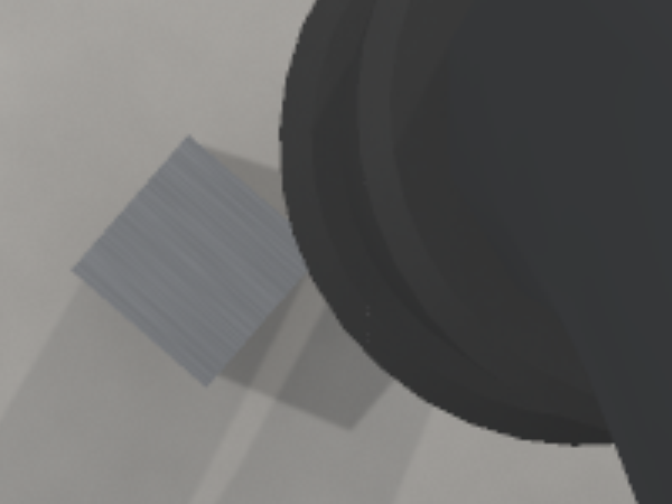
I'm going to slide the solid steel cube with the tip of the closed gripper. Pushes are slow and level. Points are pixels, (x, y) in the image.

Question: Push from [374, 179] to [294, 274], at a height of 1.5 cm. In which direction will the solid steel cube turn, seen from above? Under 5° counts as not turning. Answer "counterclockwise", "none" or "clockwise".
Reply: clockwise
